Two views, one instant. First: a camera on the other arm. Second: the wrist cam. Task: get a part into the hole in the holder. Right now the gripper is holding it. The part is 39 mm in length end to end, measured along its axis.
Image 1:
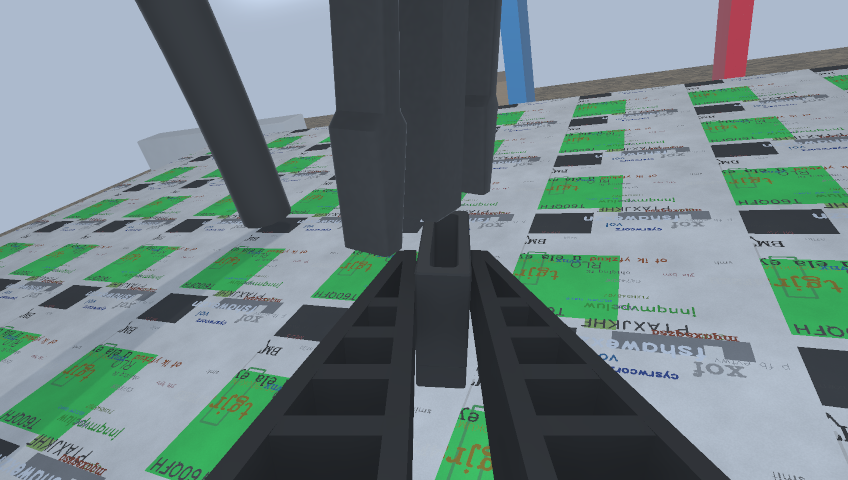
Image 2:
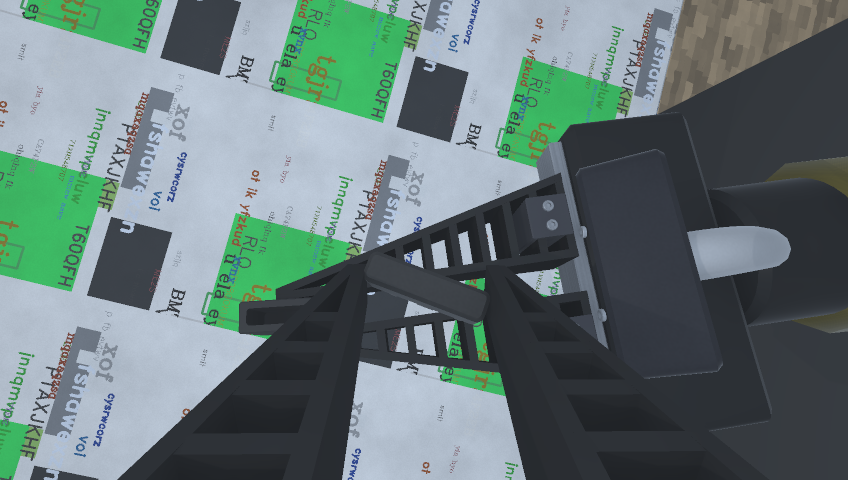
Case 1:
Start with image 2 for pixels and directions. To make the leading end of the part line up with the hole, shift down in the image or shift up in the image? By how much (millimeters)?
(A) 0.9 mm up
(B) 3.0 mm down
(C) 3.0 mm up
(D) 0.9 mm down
B

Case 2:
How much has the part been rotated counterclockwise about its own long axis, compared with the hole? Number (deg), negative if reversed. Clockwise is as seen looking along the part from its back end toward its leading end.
-24.8

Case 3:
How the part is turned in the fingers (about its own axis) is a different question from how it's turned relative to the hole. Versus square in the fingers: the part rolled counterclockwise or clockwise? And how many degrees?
clockwise, 20.6°

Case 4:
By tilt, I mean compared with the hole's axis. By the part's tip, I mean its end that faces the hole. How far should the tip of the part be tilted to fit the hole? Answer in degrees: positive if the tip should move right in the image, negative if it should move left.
-4.6°

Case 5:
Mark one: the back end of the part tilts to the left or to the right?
left

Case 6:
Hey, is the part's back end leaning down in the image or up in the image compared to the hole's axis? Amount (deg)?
down, 0.2°
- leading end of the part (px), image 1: (430, 213)
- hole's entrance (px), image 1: (445, 237)
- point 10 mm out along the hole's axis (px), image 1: (446, 199)
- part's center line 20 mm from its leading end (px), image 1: (432, 16)
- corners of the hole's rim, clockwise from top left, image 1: (435, 213), (458, 214), (458, 267), (428, 266)
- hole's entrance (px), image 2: (285, 314)
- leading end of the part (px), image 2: (427, 300)
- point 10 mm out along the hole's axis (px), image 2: (279, 312)
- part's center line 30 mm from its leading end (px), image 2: (426, 289)
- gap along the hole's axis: 28.9 mm
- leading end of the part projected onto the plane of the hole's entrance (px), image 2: (422, 307)
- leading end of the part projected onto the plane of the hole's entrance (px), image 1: (429, 401)

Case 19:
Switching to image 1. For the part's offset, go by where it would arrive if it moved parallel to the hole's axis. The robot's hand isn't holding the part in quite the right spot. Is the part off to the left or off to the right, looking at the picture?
It's off to the left.

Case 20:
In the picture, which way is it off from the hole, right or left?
left

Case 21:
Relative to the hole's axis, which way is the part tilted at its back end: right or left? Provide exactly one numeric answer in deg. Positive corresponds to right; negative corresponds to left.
0.3

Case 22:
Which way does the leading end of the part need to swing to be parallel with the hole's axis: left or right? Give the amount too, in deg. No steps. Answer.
right, 0.3°
